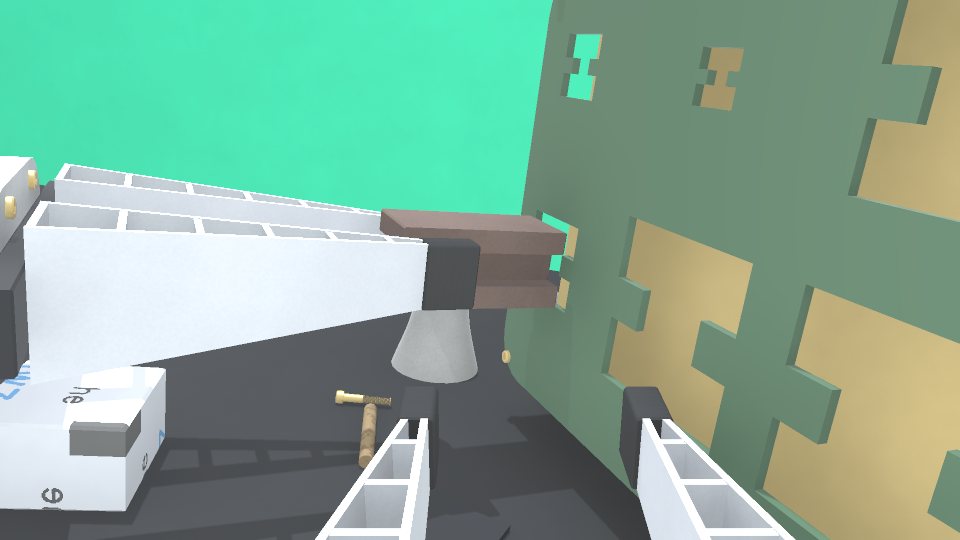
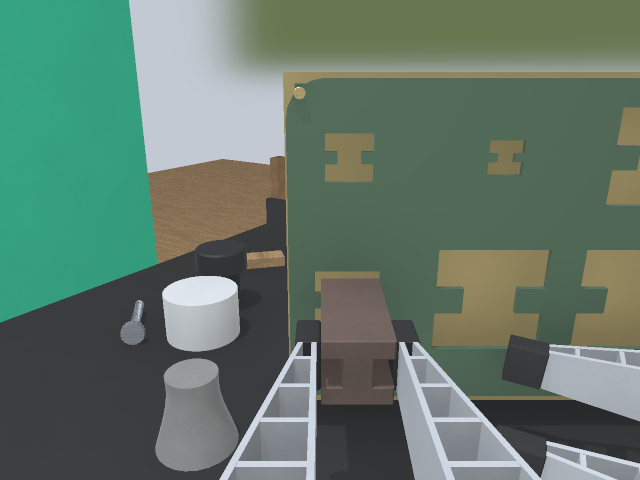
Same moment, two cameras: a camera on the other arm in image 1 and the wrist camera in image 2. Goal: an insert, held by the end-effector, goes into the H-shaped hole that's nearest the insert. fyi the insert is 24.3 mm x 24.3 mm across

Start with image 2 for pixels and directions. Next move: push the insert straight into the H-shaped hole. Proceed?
Yes. It's lined up and straight, so guide it straight in.
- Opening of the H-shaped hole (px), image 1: [550, 259]
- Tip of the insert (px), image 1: [543, 260]
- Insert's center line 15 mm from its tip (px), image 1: [502, 259]
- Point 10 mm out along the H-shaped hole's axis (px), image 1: [523, 259]
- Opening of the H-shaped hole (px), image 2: [346, 301]
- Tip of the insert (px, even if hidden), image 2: [349, 304]
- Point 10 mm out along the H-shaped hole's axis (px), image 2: [348, 311]
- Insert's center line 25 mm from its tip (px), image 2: [352, 332]
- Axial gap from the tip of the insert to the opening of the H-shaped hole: 3 mm
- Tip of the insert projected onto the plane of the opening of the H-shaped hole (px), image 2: [348, 301]
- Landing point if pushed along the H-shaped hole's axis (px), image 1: [551, 260]
